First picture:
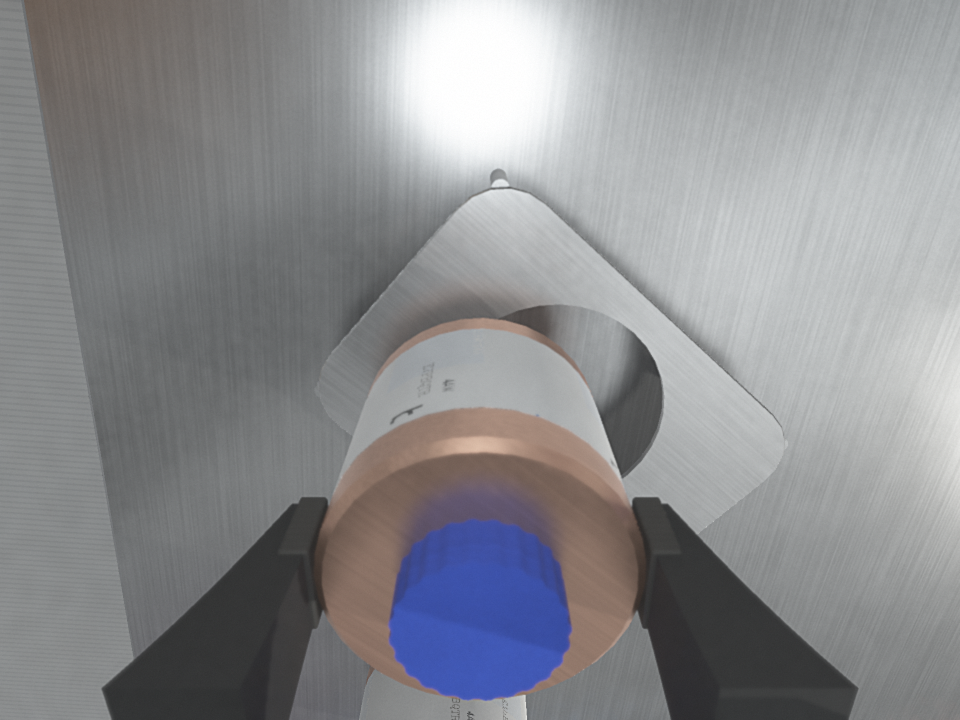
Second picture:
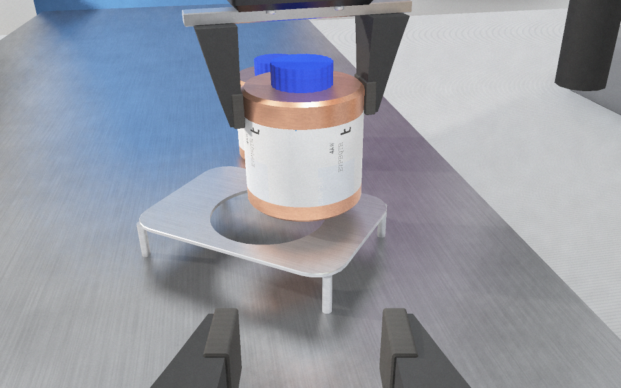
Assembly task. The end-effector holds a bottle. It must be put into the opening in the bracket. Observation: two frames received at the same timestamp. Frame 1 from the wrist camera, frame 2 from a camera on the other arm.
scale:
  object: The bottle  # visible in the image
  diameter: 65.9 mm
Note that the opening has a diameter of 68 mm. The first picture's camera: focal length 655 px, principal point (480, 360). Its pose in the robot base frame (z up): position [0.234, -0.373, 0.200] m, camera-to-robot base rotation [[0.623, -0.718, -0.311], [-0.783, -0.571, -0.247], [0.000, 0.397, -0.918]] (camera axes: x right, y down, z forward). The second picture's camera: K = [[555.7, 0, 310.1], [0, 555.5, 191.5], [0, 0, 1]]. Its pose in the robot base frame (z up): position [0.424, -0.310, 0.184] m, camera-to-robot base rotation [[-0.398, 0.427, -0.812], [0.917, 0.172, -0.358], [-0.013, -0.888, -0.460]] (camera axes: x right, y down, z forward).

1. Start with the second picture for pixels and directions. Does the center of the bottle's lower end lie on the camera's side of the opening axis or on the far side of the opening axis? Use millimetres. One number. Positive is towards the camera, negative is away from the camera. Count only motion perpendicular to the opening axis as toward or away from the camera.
-4

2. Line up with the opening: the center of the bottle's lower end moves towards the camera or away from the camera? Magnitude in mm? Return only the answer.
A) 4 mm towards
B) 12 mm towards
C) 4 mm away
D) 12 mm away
A

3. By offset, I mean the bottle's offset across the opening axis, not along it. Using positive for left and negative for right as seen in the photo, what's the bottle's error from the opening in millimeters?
-21 mm

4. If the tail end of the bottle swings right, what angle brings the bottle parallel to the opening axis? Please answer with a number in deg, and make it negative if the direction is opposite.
0.0

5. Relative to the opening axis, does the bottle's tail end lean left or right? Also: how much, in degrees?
0.0°
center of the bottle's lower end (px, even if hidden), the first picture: (480, 423)
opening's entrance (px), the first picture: (551, 411)
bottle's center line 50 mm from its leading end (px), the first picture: (480, 533)
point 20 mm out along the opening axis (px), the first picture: (558, 445)
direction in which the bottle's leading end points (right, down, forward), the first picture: [0.00, -0.40, 0.92]
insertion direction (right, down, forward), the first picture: [0.00, -0.40, 0.92]
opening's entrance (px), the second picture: (268, 213)
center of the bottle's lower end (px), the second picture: (304, 195)
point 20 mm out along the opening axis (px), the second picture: (266, 182)
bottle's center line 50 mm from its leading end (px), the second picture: (302, 113)
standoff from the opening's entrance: 9 mm
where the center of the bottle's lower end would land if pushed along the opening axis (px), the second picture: (304, 208)
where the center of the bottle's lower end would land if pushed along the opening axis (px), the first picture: (480, 408)

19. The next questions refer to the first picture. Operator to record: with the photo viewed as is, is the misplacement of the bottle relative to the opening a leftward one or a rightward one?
Leftward

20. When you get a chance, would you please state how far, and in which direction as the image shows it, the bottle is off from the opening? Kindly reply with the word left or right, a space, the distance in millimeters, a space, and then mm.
left 21 mm
